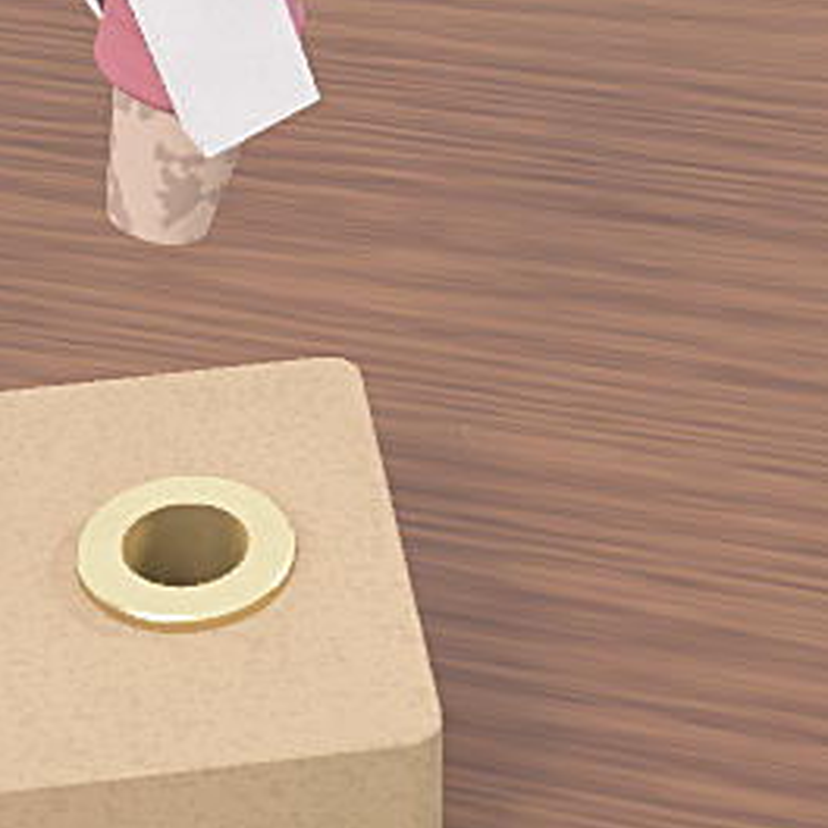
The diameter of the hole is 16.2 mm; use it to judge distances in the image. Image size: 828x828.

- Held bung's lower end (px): [157, 216]
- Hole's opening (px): [185, 544]
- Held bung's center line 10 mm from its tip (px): [174, 140]
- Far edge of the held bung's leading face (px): [154, 190]
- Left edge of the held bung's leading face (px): [106, 208]
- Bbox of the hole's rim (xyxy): [120, 502, 249, 587]
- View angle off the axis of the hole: 49.2°
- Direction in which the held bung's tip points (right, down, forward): [-0.21, 0.80, 0.55]
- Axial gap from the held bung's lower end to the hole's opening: 50 mm
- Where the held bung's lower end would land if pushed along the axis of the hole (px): [185, 545]

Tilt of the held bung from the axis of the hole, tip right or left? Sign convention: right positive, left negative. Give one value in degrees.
-15.7

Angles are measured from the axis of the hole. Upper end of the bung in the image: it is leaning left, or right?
right

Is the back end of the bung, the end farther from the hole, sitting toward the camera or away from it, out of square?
Away from it

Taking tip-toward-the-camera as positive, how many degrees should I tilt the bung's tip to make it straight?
-3.6 degrees
